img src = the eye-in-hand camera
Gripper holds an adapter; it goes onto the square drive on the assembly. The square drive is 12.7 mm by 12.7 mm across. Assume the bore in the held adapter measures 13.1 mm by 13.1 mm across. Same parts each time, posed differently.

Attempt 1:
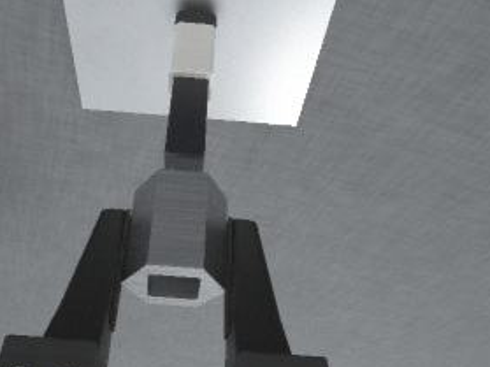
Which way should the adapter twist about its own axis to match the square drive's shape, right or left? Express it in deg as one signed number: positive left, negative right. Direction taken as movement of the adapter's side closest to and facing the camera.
1

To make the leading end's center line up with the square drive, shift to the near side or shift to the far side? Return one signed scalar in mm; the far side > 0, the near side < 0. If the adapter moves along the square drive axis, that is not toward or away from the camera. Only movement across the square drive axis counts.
7.4

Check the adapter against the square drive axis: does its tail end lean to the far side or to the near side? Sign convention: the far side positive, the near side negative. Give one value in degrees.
0

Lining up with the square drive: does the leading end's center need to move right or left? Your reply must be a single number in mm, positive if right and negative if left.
0.0

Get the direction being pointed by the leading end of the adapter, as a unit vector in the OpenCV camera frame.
[0.04, -0.78, 0.63]

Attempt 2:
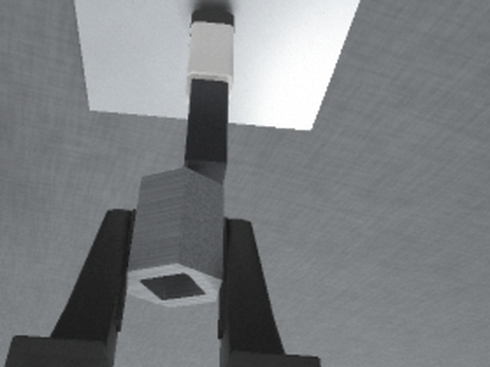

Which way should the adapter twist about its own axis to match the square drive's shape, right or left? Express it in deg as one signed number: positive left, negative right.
-28

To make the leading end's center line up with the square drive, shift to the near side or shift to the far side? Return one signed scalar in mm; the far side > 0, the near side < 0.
1.7

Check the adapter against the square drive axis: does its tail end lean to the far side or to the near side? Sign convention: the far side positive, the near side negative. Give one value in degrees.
0

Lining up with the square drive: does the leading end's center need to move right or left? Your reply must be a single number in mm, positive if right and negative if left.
6.3

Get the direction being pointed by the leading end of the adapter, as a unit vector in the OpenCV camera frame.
[0.04, -0.78, 0.63]

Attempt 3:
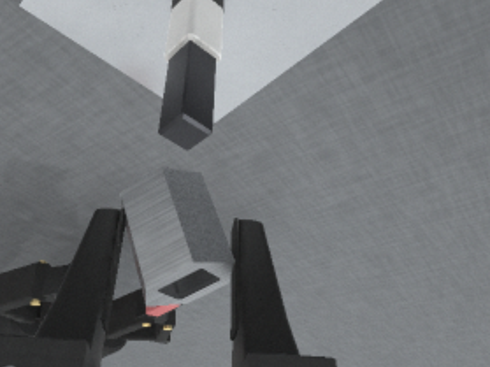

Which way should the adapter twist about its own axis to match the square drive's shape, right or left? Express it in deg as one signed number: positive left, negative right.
23

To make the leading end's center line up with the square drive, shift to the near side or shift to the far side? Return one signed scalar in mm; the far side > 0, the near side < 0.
-2.1

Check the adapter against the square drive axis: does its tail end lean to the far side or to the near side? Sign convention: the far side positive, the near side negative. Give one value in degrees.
1

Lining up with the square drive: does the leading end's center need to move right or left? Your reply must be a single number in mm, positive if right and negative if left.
5.1

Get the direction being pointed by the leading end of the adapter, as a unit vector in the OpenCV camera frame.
[-0.31, -0.78, 0.55]

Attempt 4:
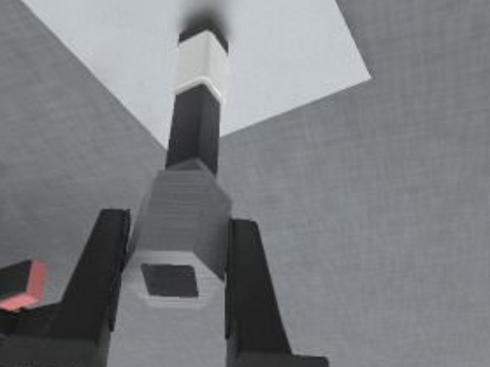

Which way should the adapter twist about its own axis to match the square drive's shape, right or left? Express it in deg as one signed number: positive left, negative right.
26

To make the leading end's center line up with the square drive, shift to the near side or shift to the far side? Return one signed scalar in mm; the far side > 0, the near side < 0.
6.6

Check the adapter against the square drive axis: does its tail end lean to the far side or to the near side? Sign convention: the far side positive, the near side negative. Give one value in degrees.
-8

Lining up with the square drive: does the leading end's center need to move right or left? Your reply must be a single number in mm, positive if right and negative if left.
0.5

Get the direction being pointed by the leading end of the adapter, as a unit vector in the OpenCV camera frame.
[0.12, -0.64, 0.76]
